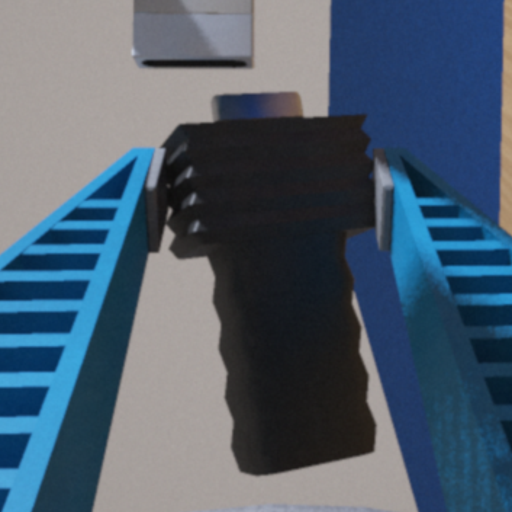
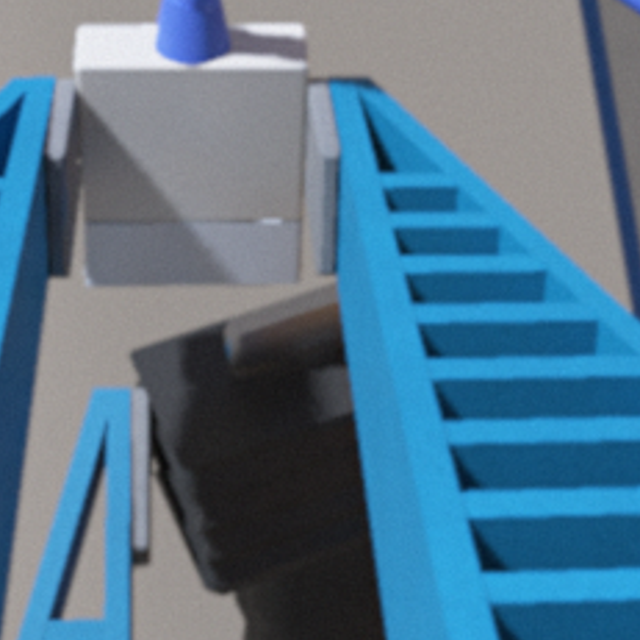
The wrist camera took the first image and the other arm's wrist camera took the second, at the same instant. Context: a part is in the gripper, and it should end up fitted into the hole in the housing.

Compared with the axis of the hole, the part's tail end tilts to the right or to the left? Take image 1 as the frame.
right
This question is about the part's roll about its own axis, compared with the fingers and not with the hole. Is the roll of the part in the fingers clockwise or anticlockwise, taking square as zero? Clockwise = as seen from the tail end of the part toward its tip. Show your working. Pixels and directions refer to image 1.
Across its tip, its midline runs from (213, 96) to (296, 93)
Square in the fingers, that would run from (212, 100) to (299, 89)
So it's rolled about 18° clockwise
Answer: clockwise
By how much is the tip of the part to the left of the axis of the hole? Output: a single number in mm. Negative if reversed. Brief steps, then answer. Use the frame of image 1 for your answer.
Tip at (255, 95), hole at (194, 63)
Gap along the axis ≈ 6.2 mm
Pushed straight in, it lands at (255, 64)
Its miss has a component of 61.1 px to the right
Scale that way ≈ 5.1 px/mm
Offset = 61.1 / 5.1 = 12.0 mm
Answer: -12.0
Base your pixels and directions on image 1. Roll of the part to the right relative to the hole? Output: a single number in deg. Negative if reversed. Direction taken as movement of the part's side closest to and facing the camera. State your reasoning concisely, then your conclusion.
Across its tip, its midline runs from (213, 96) to (296, 93)
Matched to the hole, that would run from (212, 100) to (299, 89)
So it's rolled about 18° to the right
Answer: 18
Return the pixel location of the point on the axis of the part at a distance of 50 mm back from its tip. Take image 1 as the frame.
(291, 350)
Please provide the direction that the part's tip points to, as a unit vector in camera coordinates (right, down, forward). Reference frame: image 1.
[-0.15, -0.97, 0.17]
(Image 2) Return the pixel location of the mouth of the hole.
(193, 264)
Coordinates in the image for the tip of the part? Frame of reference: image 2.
(300, 304)
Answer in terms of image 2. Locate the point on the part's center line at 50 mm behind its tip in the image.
(341, 603)
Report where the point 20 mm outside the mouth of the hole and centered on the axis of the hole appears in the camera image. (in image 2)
(194, 400)
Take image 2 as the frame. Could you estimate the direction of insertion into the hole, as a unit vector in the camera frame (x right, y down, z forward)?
[0.04, -0.84, -0.55]
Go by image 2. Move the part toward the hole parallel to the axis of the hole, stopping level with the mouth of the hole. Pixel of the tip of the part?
(301, 261)
